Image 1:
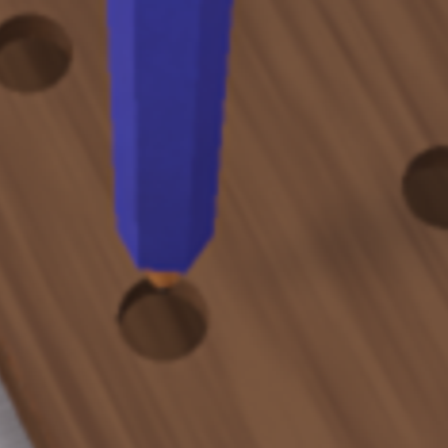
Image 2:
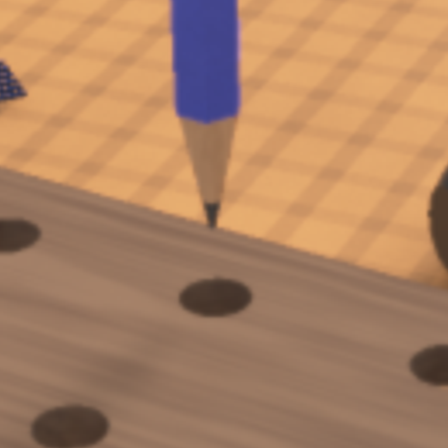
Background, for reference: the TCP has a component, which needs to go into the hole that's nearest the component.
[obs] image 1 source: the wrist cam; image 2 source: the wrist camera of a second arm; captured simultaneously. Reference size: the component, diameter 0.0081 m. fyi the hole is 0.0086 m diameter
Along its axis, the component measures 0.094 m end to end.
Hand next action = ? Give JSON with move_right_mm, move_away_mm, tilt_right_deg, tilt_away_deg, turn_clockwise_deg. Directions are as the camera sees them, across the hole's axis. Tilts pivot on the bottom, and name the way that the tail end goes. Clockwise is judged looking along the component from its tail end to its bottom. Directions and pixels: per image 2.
{"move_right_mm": 0.1, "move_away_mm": -0.1, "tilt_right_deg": 0, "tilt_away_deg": 0, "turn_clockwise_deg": 0}
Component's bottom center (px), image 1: (164, 288)
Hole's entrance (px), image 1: (163, 318)
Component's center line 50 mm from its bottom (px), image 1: (168, 59)
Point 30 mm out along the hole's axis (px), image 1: (165, 206)
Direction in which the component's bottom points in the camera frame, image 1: [0.00, 0.34, 0.94]
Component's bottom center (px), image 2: (212, 226)
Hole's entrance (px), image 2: (215, 297)
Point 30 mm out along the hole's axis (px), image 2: (206, 58)
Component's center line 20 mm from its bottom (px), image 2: (206, 63)
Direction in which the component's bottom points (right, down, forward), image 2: [0.04, 0.77, 0.63]
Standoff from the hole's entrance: 0.93 cm
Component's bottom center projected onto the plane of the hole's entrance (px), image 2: (215, 296)
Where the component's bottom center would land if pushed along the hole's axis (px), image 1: (163, 319)
